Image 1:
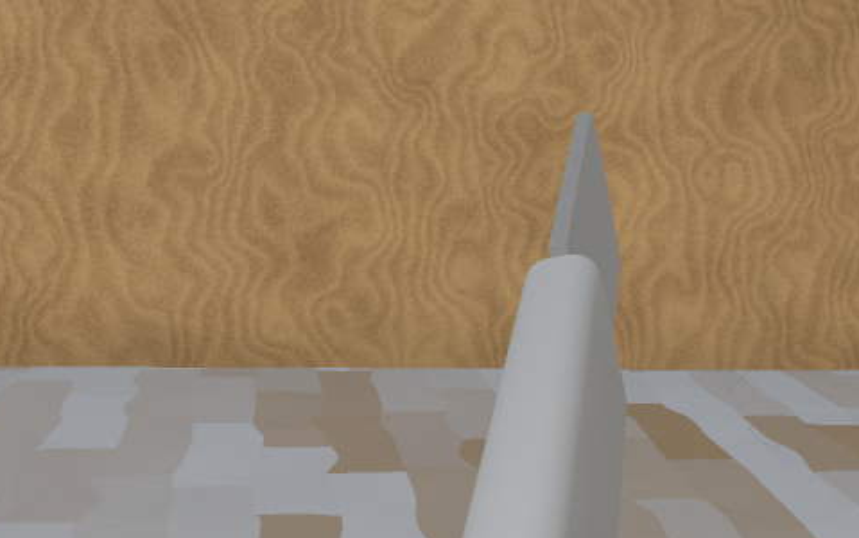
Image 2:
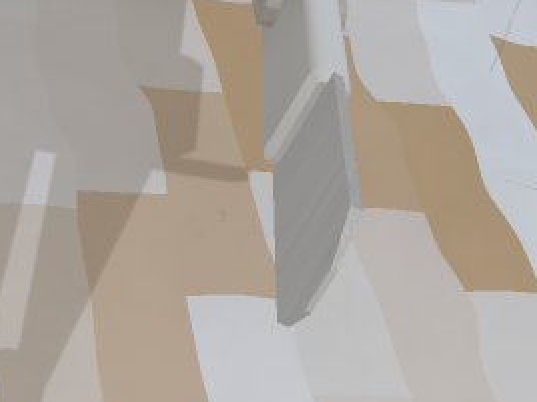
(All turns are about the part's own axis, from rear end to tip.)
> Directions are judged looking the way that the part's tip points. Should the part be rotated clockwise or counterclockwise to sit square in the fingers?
clockwise

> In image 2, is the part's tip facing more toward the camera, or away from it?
toward
